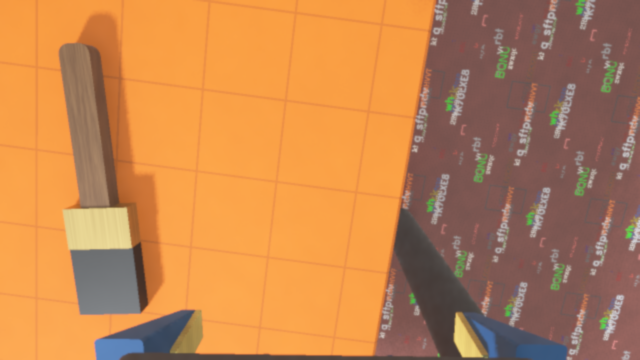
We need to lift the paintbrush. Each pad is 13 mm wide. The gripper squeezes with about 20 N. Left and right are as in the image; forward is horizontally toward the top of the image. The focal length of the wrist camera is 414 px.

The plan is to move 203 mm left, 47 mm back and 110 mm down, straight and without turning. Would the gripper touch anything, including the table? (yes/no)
yes

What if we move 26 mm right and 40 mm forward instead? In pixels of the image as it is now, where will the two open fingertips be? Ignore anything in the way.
(264, 230) and (529, 232)

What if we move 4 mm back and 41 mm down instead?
(227, 287) and (429, 289)

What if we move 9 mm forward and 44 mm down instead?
(227, 261) and (430, 263)
